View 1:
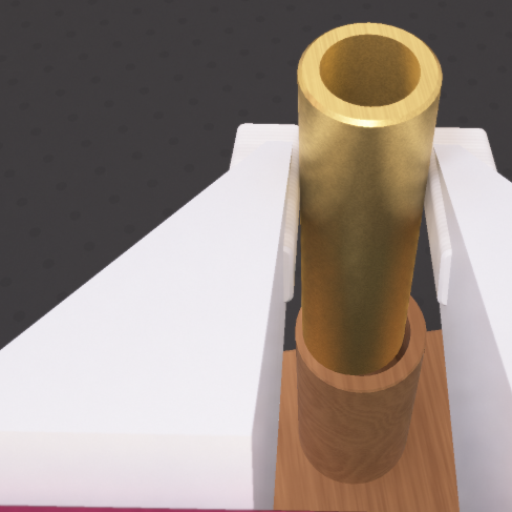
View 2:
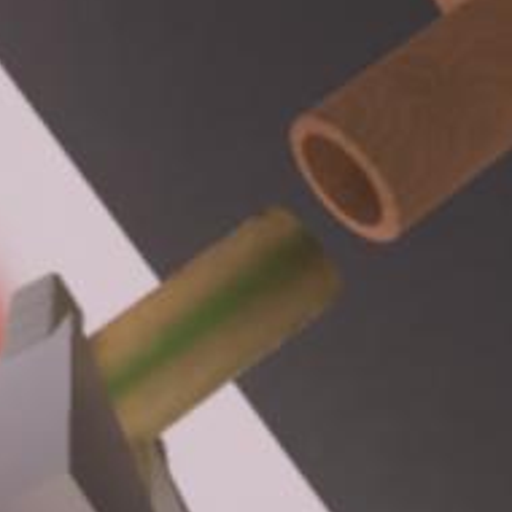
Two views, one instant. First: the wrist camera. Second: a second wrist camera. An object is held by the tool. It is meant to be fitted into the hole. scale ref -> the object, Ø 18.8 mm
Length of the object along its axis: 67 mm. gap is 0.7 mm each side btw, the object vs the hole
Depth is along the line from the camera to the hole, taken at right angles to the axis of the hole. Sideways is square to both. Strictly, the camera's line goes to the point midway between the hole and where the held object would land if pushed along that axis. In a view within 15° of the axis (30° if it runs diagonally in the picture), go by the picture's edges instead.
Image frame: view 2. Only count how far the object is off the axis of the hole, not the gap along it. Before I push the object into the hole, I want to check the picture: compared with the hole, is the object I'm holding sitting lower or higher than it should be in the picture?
lower
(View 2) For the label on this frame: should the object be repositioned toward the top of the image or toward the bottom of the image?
Top
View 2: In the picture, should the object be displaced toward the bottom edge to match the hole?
No
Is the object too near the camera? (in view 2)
Yes
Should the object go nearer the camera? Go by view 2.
No
